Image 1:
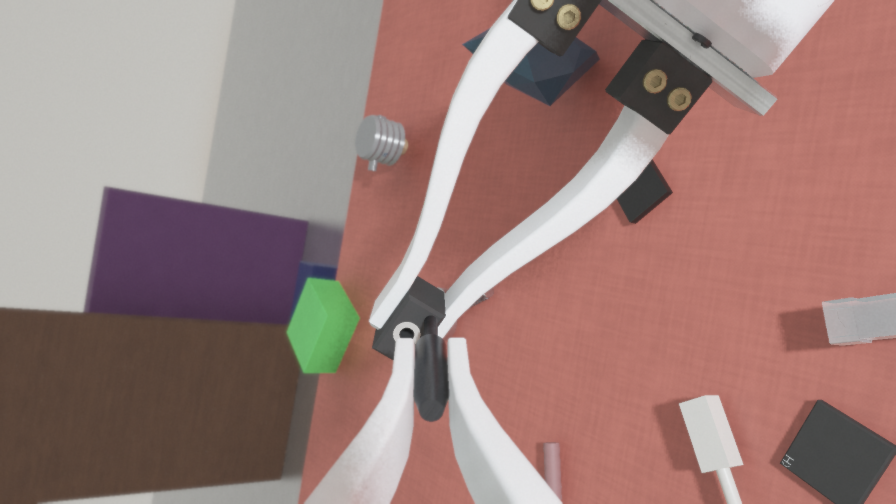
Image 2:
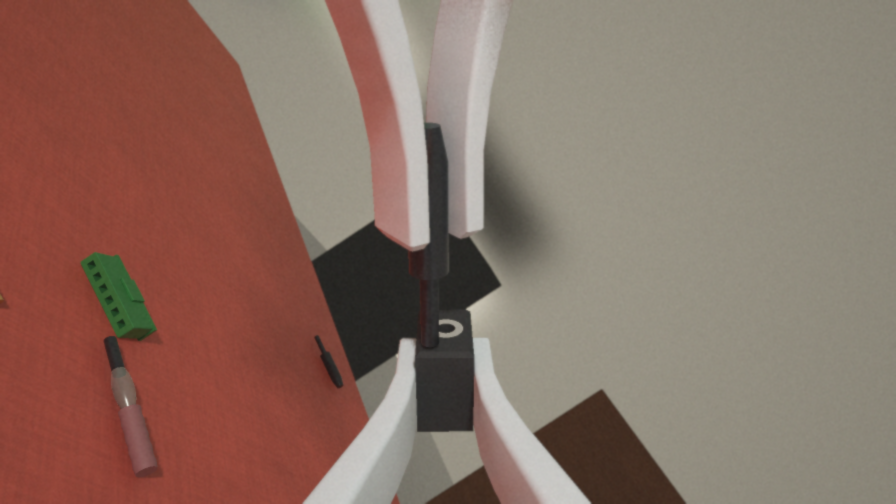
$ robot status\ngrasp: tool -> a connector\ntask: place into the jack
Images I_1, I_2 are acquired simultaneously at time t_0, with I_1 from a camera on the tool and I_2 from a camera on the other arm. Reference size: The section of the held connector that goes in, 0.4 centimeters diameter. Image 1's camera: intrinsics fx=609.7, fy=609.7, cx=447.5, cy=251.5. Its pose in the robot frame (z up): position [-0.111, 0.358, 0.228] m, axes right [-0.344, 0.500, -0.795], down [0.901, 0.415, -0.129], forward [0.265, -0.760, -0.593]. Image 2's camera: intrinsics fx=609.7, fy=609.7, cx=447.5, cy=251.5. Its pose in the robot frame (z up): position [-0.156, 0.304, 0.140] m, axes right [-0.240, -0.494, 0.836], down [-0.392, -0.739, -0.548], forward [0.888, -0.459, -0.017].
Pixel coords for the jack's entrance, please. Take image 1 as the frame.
(406, 334)

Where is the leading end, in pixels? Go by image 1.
(430, 320)

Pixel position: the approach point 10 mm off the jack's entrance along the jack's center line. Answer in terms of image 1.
(405, 349)

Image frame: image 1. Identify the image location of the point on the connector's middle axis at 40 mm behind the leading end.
(431, 390)

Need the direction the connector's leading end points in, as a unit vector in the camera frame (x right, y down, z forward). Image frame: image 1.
[-0.03, -0.29, 0.96]

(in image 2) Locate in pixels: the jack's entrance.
(445, 328)

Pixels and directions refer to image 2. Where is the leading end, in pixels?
(430, 344)

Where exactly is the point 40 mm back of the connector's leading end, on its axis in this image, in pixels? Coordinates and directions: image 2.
(427, 169)

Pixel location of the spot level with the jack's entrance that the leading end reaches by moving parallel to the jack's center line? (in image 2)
(430, 346)

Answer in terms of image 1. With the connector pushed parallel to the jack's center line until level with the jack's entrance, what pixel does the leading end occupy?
(430, 320)

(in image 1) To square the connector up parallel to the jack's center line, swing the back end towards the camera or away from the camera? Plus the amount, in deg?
0°

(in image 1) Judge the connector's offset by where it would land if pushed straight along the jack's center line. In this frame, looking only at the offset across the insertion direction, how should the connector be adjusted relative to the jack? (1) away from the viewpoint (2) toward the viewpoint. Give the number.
1

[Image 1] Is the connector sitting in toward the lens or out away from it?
in
